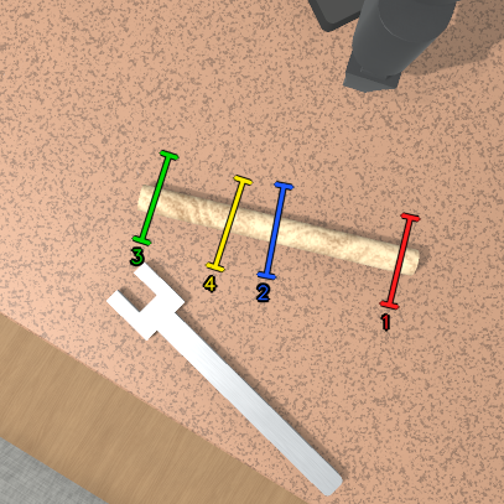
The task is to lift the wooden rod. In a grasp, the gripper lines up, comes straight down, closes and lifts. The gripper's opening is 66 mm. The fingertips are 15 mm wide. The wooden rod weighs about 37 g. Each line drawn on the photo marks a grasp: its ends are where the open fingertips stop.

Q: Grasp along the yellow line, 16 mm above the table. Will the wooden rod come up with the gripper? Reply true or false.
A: false
